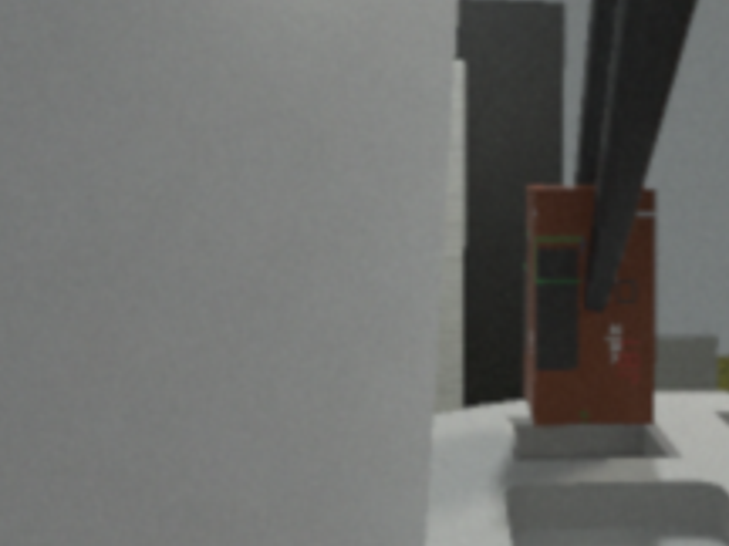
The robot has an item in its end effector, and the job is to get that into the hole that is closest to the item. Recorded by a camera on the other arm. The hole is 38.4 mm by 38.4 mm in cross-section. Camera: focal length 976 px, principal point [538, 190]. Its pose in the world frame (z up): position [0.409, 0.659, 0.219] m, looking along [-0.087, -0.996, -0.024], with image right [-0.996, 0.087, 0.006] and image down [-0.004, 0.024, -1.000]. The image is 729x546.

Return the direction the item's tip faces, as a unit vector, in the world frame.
[0.00, 0.00, -1.00]

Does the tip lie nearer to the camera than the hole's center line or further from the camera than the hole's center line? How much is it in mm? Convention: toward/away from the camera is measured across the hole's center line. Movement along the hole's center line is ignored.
Hard to tell from this view: probably between 5 mm nearer and 9 mm further. I'd look again from closer, or from another side.

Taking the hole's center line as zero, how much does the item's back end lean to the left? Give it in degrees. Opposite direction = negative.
0

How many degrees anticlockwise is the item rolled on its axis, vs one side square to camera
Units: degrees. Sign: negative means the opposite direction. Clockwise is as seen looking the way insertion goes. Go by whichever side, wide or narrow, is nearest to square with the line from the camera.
8

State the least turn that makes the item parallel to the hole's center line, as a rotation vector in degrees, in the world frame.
[0, 0, 0]

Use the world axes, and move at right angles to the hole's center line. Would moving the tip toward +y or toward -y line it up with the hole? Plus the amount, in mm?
Hard to tell from this view: somewhere between 11 mm -y and 2 mm +y. A closer look or another angle would help.
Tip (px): [586, 409]
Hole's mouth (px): [587, 435]
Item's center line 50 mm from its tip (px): [587, 224]
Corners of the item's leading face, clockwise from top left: [524, 397], [632, 395], [655, 424], [533, 426]
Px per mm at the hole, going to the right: 3.7
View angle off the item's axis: 76°
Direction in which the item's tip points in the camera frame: [-0.01, 1.00, 0.02]
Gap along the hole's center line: 7 mm
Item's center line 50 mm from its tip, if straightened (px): [587, 224]
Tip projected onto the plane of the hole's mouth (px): [586, 435]
